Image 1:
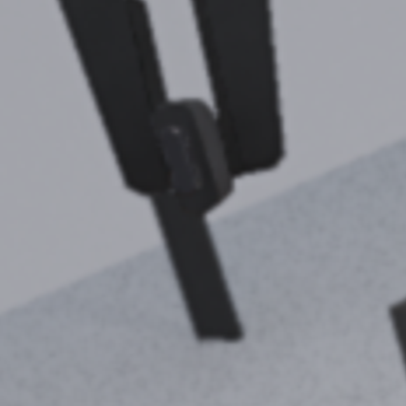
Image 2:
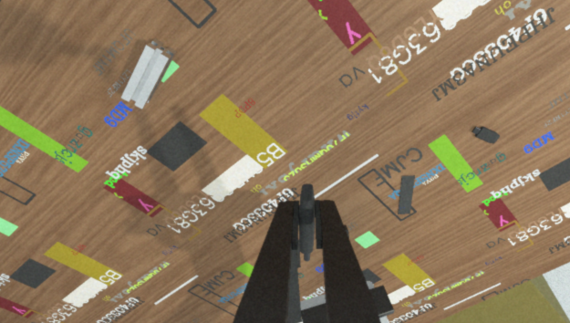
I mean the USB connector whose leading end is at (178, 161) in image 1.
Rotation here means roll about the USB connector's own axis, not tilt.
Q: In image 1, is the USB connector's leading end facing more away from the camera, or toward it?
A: toward
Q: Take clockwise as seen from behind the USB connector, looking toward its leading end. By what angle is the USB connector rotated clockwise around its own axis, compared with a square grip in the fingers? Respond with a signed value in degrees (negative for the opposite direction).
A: 4
